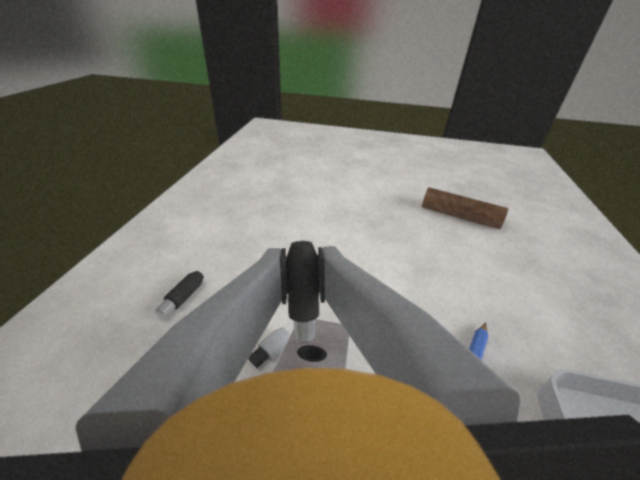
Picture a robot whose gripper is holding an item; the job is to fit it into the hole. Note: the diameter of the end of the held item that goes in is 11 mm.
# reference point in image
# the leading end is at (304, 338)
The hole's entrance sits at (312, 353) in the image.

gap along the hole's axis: 10 mm
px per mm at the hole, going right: 1.9
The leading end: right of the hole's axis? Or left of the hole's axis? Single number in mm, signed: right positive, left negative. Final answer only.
-5
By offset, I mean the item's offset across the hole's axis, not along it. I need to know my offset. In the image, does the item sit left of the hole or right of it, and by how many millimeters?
Left of it, 5 mm
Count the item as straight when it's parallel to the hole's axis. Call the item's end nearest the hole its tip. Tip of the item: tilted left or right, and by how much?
Right by 7°
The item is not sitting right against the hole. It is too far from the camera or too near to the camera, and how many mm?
Too near to the camera, by 3 mm.
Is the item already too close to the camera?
Yes
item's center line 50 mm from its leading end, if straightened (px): (315, 245)
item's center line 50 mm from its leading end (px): (301, 246)
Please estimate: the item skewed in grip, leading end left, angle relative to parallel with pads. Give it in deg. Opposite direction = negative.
0
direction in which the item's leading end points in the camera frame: [0.02, 0.97, 0.25]
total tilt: 8°
